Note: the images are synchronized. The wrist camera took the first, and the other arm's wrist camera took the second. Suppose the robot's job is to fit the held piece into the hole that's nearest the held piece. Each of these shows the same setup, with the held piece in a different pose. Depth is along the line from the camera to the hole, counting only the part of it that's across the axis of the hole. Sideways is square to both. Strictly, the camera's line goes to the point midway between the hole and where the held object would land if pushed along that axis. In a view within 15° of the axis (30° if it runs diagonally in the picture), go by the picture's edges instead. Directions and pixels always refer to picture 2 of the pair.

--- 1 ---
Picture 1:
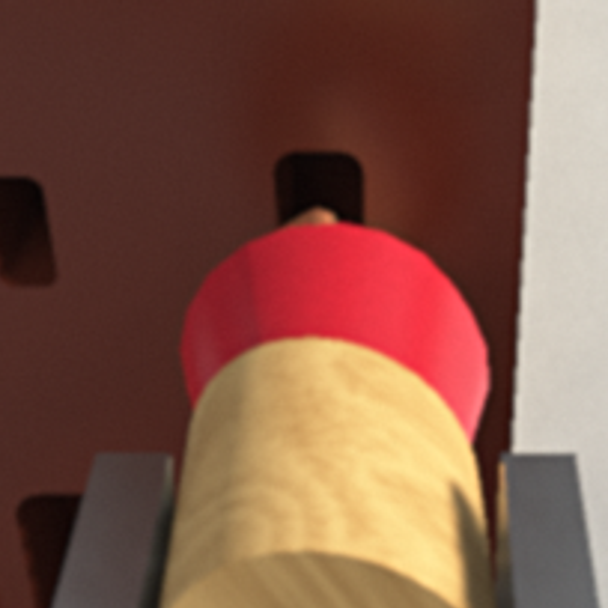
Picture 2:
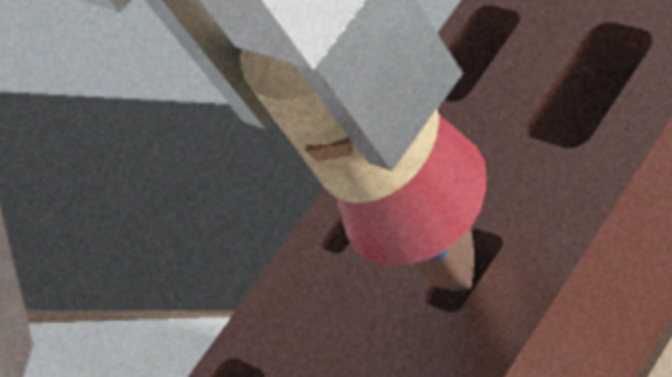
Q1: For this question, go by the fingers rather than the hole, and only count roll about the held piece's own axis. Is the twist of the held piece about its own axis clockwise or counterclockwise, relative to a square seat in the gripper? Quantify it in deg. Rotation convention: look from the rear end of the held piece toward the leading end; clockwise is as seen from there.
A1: Counterclockwise, 31.1°
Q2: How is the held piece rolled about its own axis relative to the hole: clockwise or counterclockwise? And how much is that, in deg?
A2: Counterclockwise, 31.0°
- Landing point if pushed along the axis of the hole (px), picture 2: (467, 276)

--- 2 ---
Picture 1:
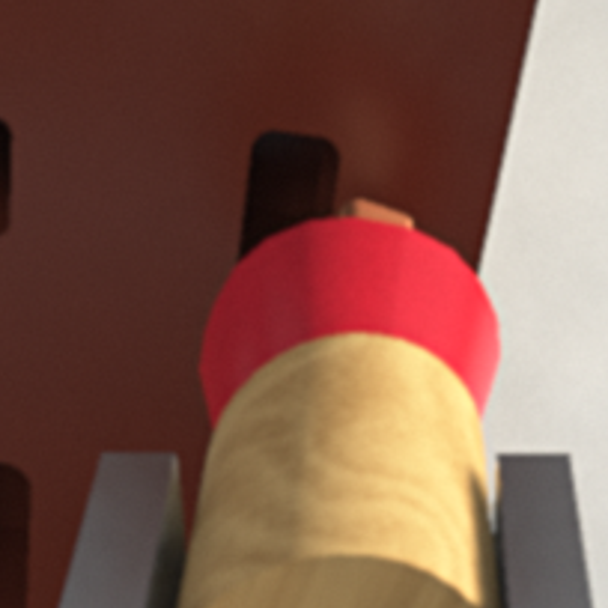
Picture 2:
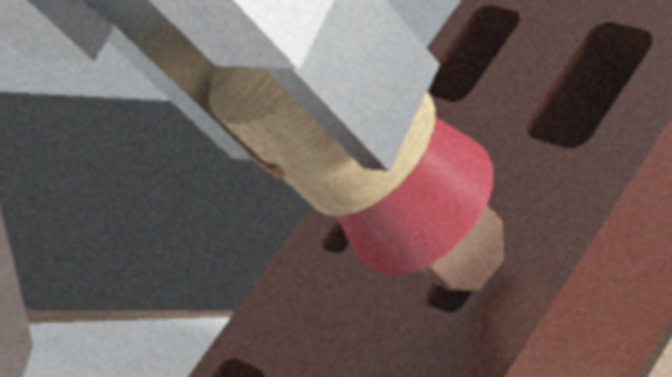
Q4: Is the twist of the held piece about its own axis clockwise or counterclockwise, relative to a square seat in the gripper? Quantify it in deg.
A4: Clockwise, 20.6°
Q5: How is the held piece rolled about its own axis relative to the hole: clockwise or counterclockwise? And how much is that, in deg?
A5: Clockwise, 10.7°
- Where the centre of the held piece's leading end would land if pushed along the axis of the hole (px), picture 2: (492, 281)

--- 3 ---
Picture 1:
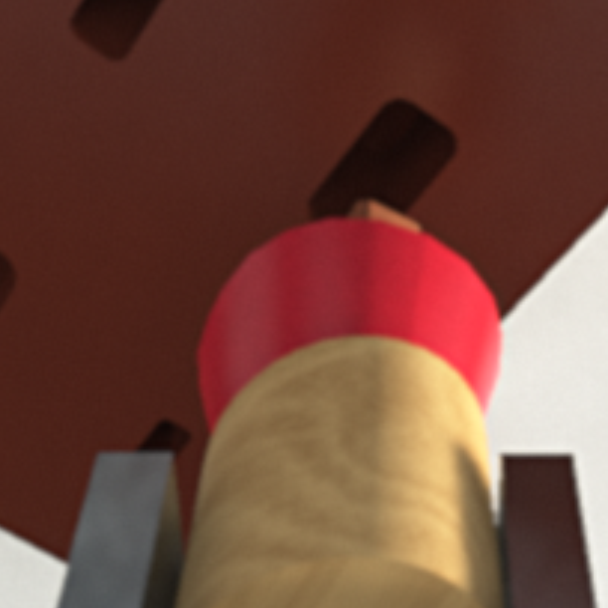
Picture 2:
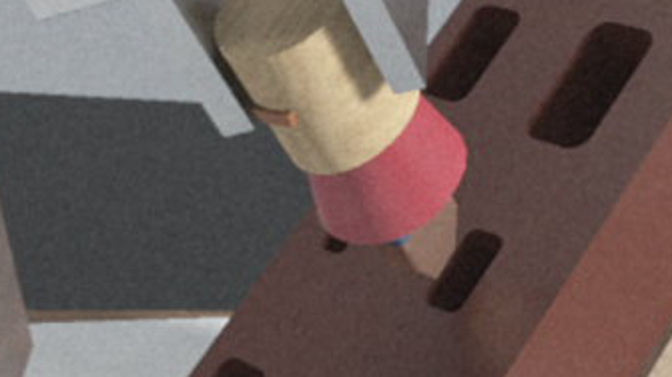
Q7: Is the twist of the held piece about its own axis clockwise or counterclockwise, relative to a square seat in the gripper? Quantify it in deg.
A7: Clockwise, 28.6°
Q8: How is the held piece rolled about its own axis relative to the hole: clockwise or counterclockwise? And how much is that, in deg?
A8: Counterclockwise, 7.7°
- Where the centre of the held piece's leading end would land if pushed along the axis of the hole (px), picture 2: (455, 284)

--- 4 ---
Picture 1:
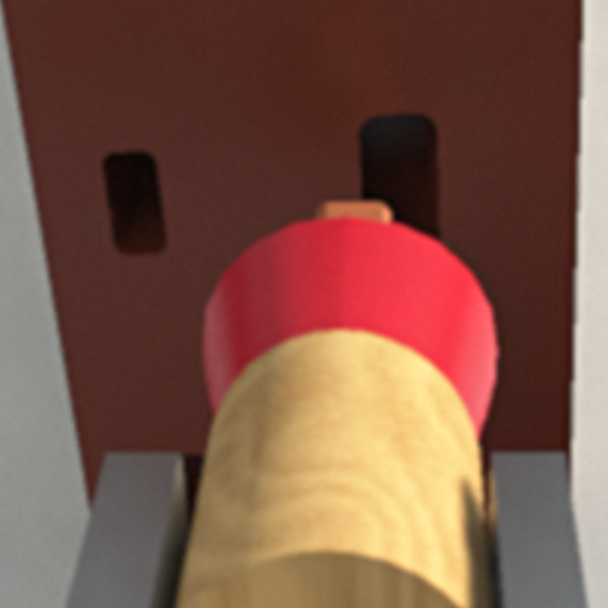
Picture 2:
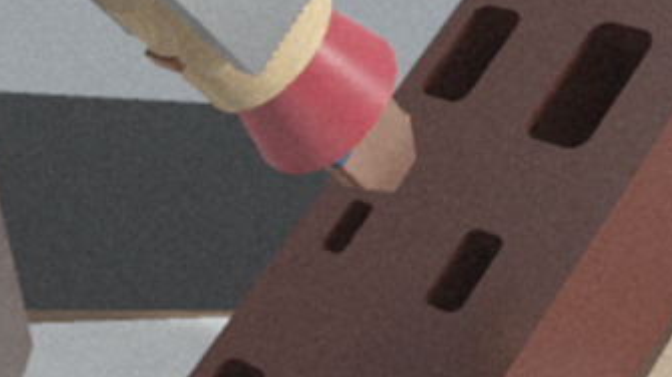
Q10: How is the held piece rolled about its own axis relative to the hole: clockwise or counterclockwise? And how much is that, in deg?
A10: Clockwise, 2.0°
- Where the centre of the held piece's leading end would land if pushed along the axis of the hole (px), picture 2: (452, 247)

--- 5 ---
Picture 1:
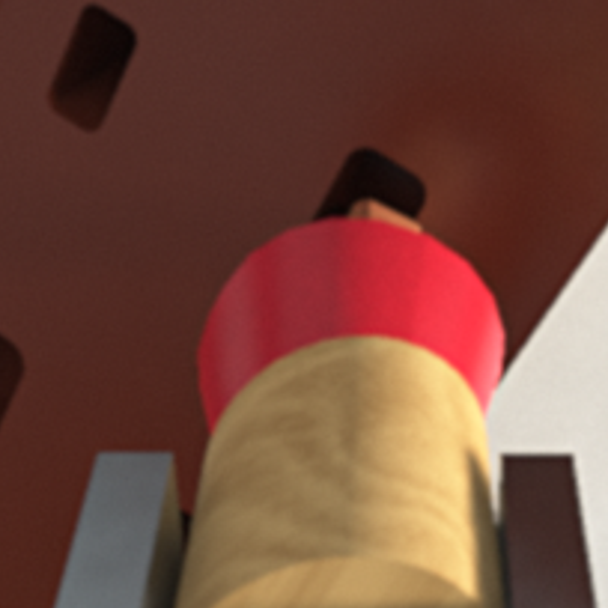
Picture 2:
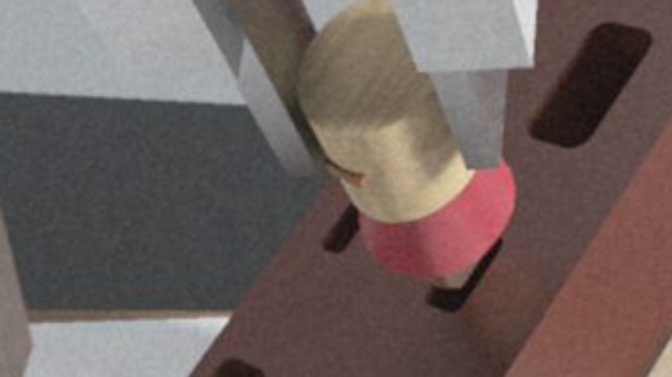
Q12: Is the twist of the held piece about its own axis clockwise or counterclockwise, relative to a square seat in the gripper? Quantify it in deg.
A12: Clockwise, 28.7°
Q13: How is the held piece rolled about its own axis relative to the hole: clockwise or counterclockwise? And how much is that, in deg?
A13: Clockwise, 0.1°
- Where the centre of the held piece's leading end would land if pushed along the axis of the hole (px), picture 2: (465, 270)

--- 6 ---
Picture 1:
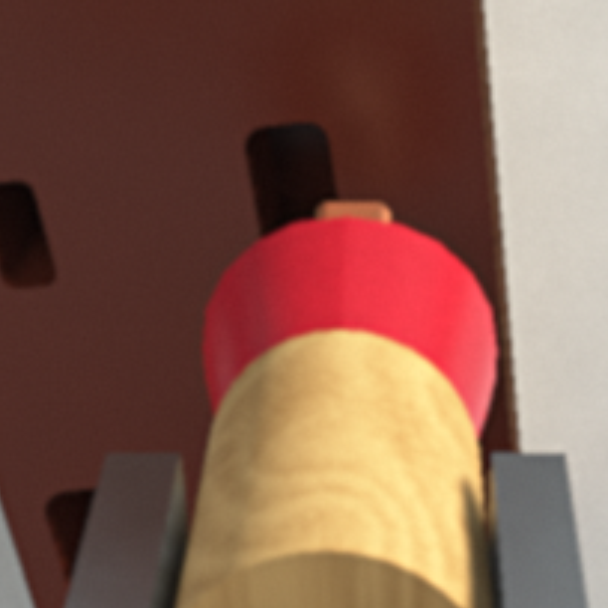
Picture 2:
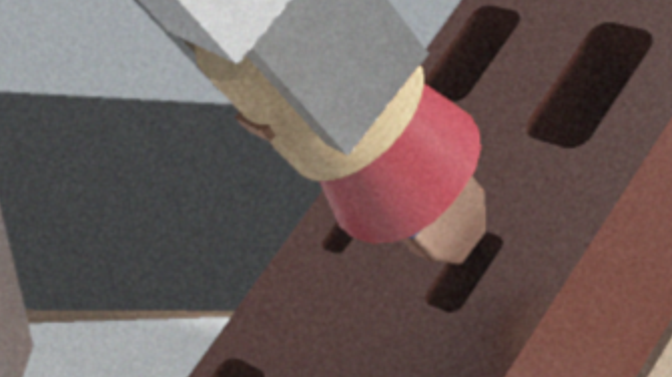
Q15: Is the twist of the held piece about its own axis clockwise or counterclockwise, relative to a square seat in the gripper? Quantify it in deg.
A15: 0.0°
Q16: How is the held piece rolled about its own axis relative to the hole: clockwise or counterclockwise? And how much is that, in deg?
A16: Clockwise, 6.6°
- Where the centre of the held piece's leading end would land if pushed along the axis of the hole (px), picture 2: (492, 279)
